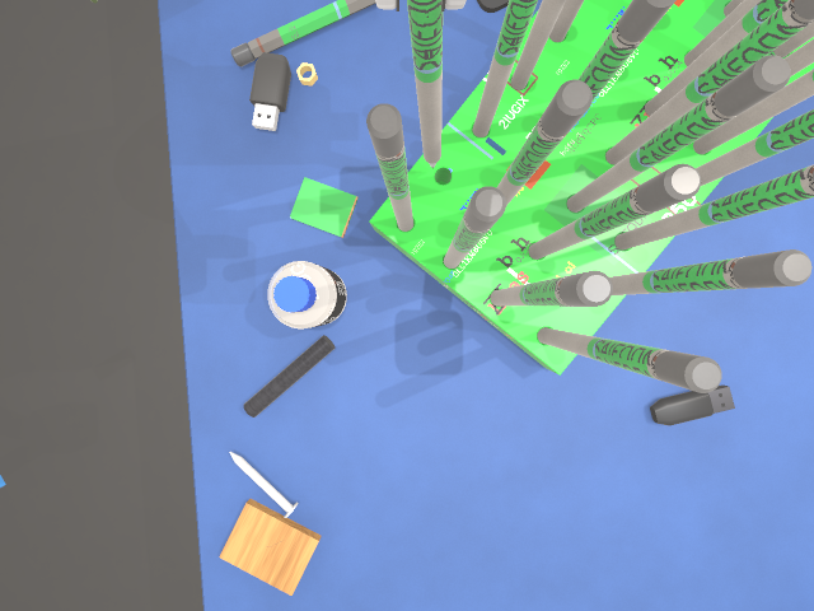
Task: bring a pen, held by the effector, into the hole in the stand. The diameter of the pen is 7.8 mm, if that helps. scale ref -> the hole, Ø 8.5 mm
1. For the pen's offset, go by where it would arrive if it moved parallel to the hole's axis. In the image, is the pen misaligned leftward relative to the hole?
Yes
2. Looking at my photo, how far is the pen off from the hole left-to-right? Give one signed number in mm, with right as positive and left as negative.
-5.3 mm
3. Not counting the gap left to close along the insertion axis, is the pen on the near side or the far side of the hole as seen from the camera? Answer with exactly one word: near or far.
far
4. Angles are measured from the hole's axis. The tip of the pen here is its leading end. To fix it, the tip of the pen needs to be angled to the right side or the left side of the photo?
It needs to be angled to the left side.
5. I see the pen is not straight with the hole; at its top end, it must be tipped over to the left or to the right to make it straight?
It must be tipped to the right.
